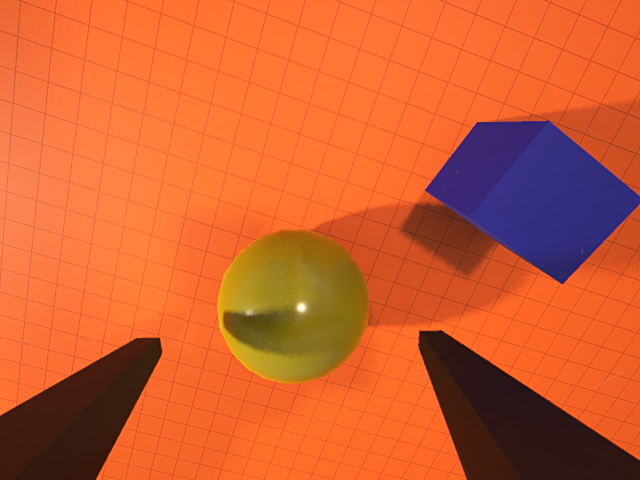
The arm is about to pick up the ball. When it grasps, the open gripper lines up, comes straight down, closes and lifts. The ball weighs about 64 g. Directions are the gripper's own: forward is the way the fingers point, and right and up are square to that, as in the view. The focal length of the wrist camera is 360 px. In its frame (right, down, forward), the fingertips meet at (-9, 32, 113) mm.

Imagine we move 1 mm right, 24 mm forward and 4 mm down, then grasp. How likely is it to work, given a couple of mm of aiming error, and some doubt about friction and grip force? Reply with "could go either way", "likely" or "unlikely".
likely

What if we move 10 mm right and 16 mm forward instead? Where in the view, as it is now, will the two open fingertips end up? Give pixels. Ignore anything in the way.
(206, 317) and (433, 311)

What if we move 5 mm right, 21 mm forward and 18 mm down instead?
(205, 351) and (415, 346)

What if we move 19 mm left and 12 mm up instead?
(92, 312) and (357, 306)
